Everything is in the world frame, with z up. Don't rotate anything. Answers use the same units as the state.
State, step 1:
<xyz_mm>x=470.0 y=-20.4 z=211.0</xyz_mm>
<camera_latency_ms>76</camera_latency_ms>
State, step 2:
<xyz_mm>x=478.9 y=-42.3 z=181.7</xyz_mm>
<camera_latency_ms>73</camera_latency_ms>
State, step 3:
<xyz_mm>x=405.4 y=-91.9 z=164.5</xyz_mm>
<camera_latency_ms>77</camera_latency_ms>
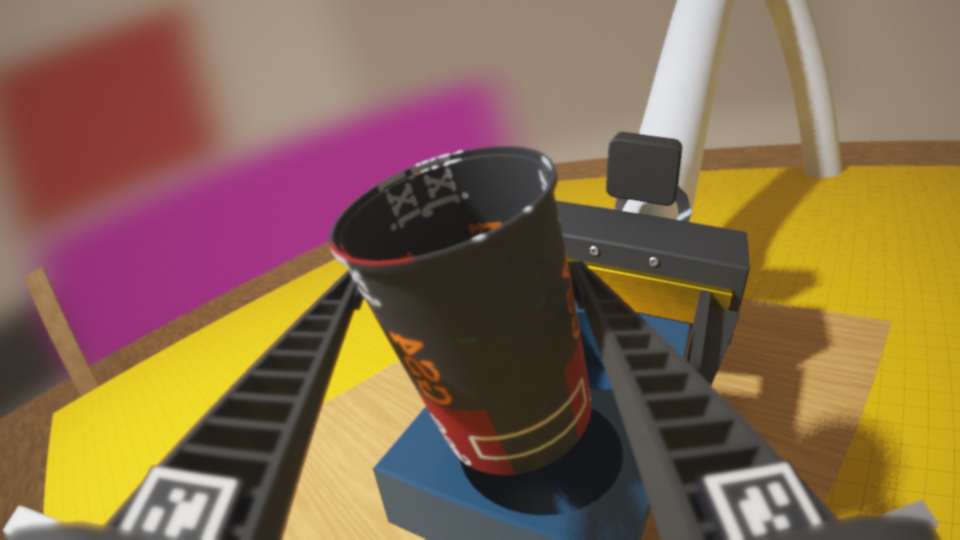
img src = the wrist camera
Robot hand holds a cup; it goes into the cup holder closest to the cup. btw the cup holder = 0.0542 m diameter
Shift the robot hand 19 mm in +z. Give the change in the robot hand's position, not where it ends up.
x=0.0 y=0.0 z=19.0
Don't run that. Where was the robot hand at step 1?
x=470.0 y=-20.4 z=211.0
